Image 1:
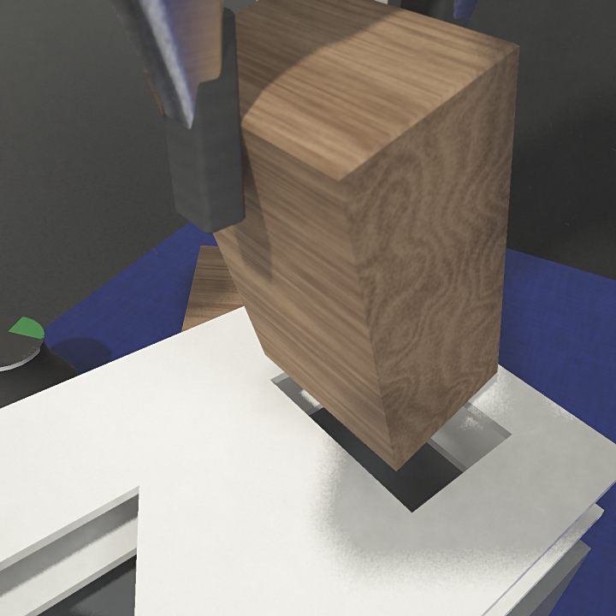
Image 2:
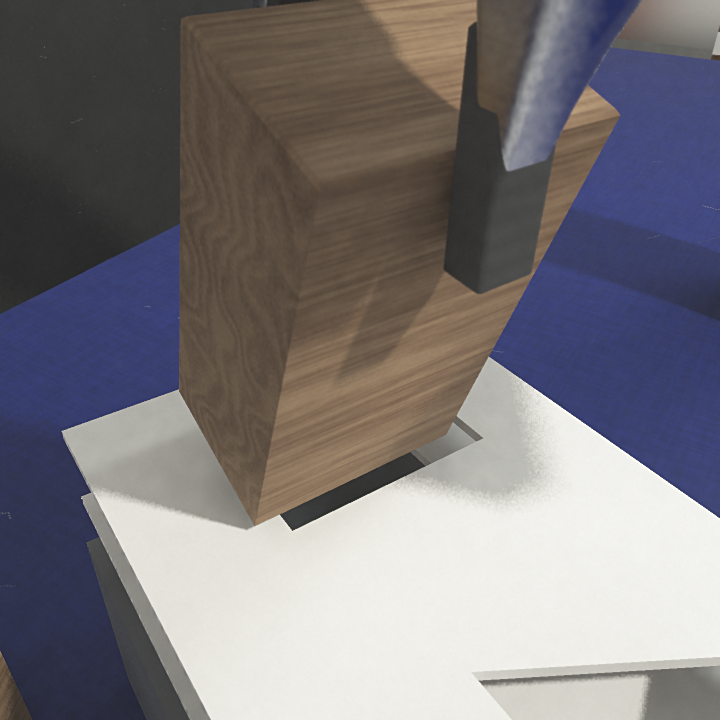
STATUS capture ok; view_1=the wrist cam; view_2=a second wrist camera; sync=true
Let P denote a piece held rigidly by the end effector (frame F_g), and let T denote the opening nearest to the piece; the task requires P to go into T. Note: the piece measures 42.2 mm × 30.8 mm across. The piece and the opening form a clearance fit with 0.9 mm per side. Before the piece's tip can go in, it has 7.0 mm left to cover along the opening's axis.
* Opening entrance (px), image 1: x=387, y=406
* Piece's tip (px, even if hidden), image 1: x=375, y=364
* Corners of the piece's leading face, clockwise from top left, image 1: x=268, y=355, x=358, y=281, x=493, y=373, x=396, y=469
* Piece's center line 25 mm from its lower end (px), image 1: x=361, y=292
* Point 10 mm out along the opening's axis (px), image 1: x=395, y=373
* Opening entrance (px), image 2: x=347, y=433
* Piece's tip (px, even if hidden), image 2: x=315, y=415
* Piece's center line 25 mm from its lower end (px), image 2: x=336, y=333
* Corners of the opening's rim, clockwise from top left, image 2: x=213, y=429, x=388, y=360, x=483, y=438, x=292, y=531
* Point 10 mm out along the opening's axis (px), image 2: x=347, y=394
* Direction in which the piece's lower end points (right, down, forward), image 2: [-0.19, 0.60, 0.78]
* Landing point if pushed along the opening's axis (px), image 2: x=316, y=442
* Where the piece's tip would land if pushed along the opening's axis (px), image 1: x=370, y=386
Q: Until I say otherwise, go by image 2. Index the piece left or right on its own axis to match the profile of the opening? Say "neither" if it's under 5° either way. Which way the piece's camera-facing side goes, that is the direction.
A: neither
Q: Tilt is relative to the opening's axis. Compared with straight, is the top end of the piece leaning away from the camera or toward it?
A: Toward
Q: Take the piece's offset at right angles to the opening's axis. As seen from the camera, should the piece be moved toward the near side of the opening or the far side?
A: far
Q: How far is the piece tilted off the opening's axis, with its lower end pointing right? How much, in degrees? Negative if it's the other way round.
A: -10
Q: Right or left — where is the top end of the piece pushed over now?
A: It is pushed over to the right.
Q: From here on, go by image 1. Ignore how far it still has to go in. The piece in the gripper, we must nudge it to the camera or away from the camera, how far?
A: To the camera, 4.9 mm.
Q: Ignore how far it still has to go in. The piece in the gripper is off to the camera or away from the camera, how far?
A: Away from the camera, 4.9 mm.
